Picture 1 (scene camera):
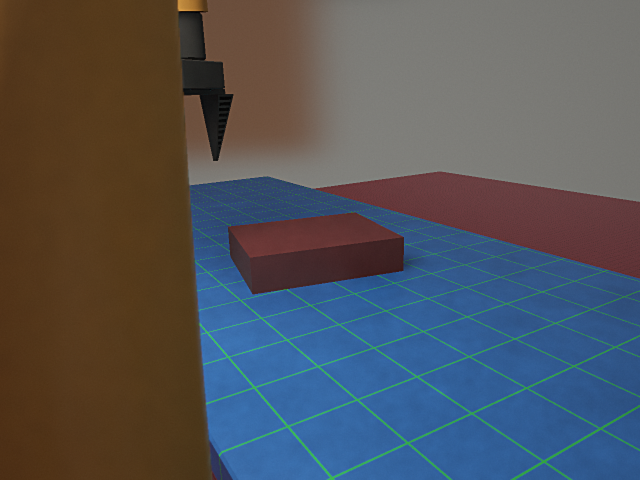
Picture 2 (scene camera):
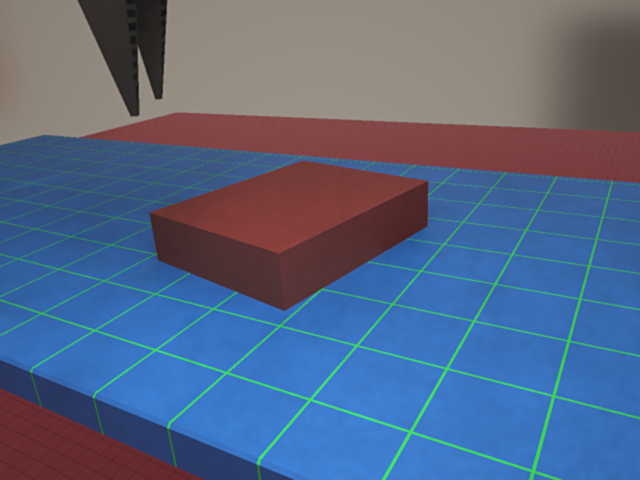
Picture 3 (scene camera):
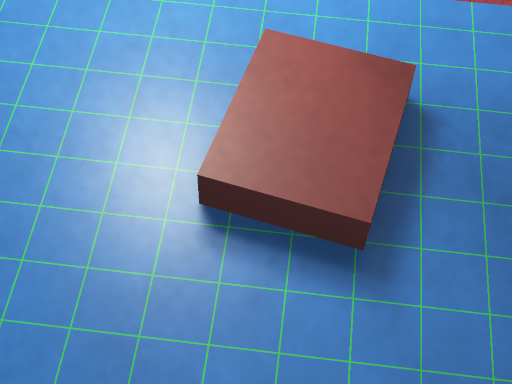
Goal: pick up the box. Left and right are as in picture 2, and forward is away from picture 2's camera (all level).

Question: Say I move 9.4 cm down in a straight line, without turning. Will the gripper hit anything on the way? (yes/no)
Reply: no
